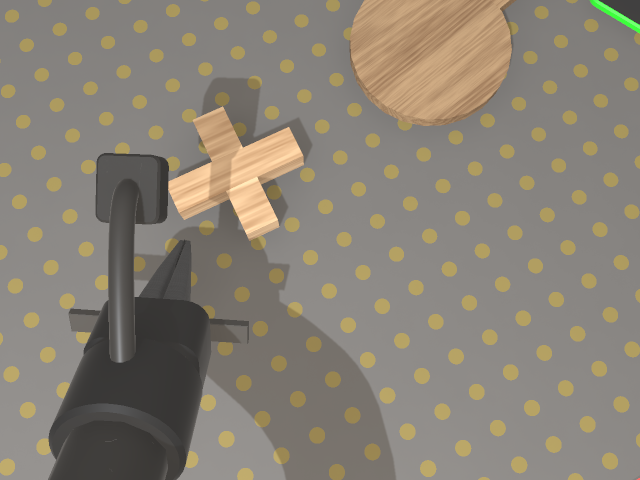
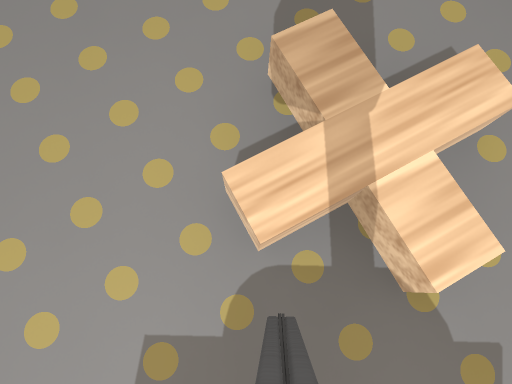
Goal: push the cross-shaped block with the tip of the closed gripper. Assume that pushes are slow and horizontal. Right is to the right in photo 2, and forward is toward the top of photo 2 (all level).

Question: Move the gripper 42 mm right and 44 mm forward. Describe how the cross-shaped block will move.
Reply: It slides, and turns counterclockwise by about 15° (seen from above).
